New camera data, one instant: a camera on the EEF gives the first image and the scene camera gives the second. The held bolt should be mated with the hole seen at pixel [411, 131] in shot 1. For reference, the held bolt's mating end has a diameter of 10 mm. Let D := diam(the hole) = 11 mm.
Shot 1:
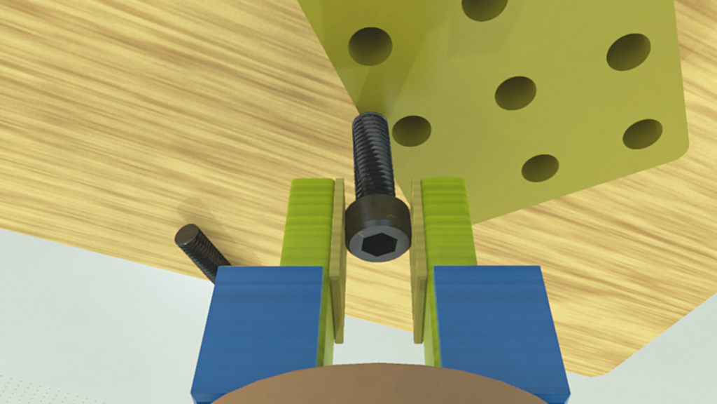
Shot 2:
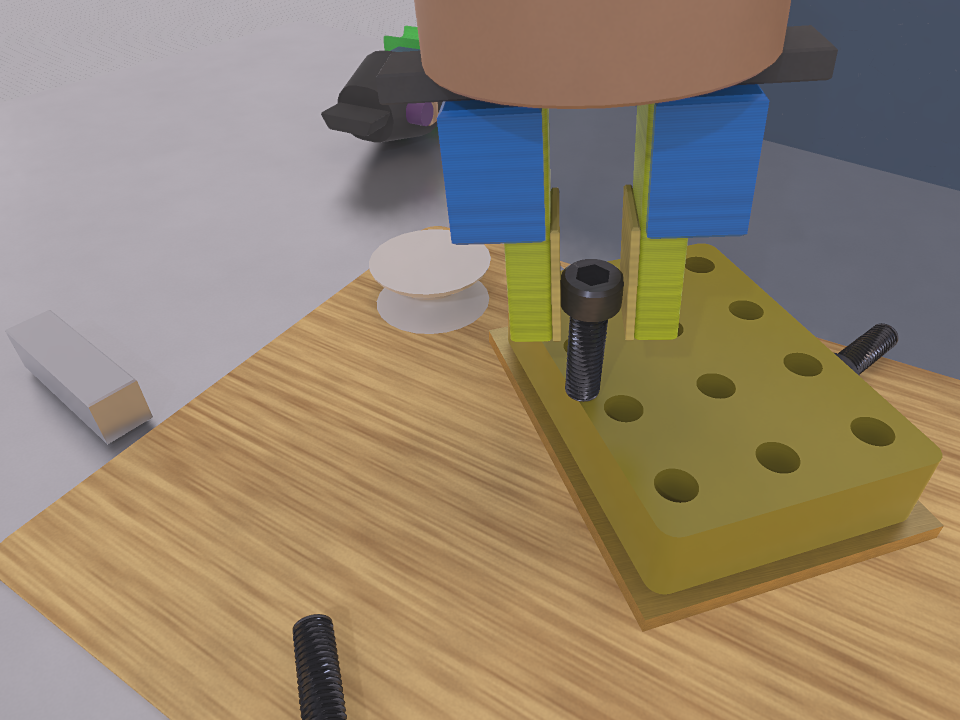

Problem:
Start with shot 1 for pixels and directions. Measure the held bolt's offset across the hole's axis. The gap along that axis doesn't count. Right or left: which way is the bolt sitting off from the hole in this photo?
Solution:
left
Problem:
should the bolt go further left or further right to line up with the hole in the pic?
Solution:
further right
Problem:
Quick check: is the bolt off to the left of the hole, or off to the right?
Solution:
It's off to the left.
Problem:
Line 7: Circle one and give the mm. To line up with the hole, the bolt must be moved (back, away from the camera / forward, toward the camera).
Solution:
Back, away from the camera, 5.8 mm
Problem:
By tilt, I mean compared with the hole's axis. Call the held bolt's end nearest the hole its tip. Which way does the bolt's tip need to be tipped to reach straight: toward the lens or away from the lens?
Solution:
Away from the lens, by 4°.
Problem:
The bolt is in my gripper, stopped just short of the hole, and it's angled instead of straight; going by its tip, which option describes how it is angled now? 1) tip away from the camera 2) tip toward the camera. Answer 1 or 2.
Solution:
2
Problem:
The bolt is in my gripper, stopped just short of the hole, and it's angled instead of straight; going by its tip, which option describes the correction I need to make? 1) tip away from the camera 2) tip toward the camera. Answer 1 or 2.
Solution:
1
